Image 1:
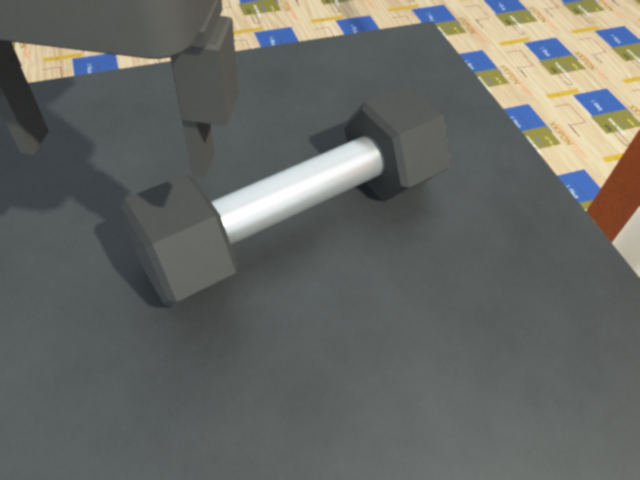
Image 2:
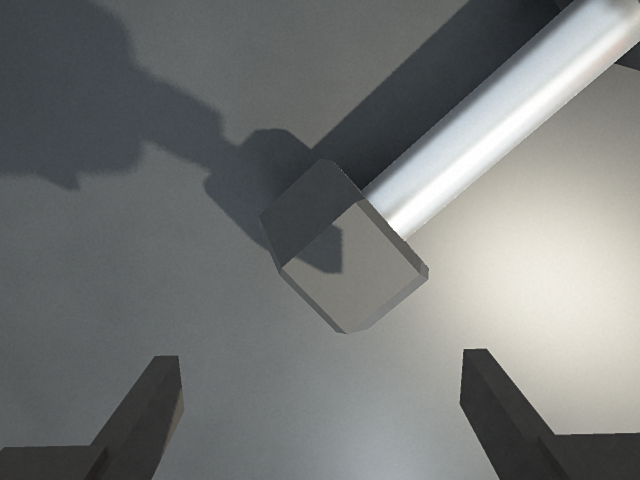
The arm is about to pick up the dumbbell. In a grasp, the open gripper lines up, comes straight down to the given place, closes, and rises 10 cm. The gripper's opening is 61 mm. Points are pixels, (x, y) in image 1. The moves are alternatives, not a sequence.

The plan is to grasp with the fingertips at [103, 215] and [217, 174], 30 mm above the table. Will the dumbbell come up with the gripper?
No.

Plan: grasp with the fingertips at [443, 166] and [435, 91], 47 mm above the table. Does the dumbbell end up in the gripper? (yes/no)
no

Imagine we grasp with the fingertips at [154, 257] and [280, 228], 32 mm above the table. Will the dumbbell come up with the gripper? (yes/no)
no
